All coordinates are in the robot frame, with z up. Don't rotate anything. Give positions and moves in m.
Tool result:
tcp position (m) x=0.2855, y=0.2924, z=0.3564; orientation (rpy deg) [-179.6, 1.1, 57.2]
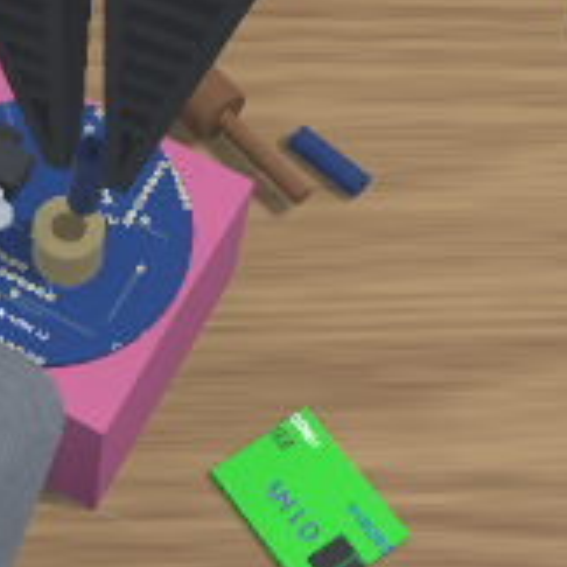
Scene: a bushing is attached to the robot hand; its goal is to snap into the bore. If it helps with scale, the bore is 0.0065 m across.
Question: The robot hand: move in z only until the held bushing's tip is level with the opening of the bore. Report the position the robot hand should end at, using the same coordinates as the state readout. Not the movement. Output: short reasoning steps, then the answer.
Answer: Now at x=0.2855, y=0.2924, z=0.3564
Move by x=0.0000, y=0.0000, z=-0.0113
x: 0.2855 + 0.0000 = 0.2855
y: 0.2924 + 0.0000 = 0.2924
z: 0.3564 - 0.0113 = 0.3451
=> x=0.2855, y=0.2924, z=0.3451
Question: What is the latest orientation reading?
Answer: [-179.6, 1.1, 57.2]
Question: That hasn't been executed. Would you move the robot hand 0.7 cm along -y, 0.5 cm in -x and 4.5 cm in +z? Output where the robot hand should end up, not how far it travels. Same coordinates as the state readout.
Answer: x=0.2805, y=0.2854, z=0.4014
